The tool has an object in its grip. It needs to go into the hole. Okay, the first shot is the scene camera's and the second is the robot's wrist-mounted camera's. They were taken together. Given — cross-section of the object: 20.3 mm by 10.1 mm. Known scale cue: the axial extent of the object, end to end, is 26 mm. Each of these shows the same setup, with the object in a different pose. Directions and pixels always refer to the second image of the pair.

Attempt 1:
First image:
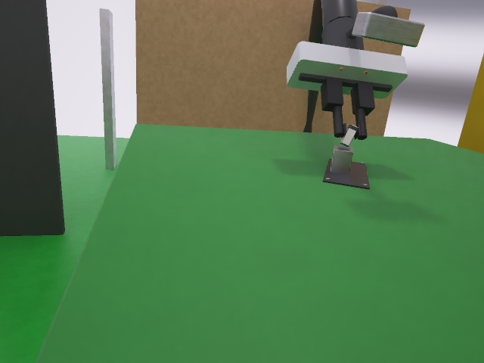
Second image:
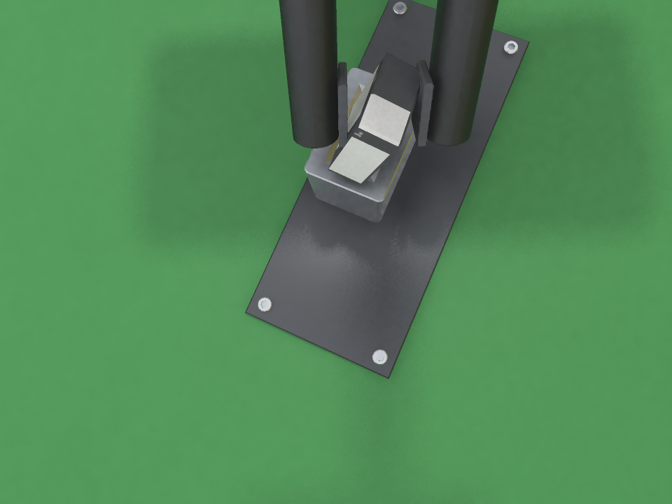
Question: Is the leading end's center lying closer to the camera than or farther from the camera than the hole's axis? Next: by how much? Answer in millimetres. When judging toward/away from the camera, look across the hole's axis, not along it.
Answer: 6.2 mm closer
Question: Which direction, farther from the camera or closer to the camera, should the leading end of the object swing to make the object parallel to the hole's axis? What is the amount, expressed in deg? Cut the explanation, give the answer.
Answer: 3° farther
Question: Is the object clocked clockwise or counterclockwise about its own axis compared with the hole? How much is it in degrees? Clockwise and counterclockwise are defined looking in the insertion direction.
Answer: 4° counterclockwise
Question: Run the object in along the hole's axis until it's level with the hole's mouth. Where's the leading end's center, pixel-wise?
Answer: (356, 153)

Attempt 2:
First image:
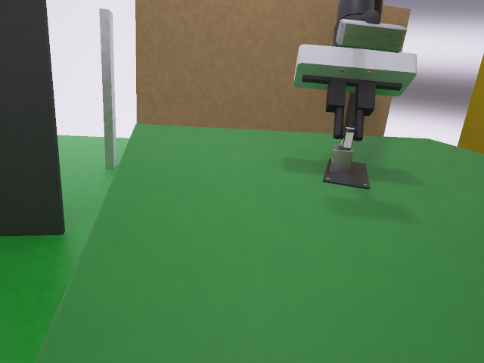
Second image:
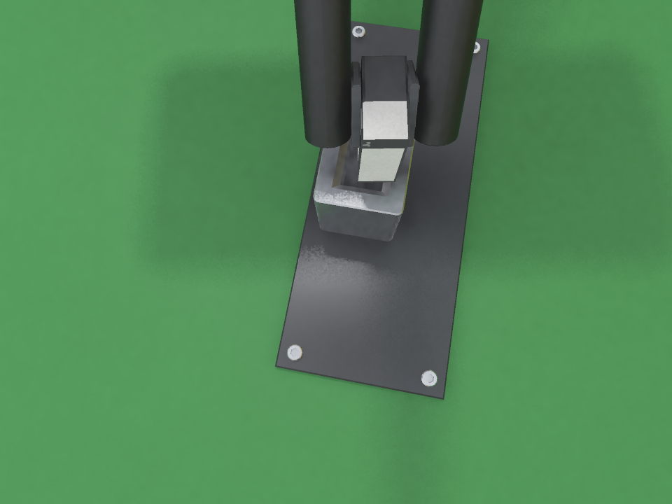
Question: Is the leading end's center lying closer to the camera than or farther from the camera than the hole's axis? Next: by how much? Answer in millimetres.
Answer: 0.2 mm closer
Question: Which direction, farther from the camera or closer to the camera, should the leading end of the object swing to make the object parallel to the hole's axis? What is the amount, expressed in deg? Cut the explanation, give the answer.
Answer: 0°
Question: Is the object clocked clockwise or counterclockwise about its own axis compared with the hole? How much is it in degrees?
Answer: 11° counterclockwise
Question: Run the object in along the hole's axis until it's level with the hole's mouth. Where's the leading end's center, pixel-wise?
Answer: (375, 150)
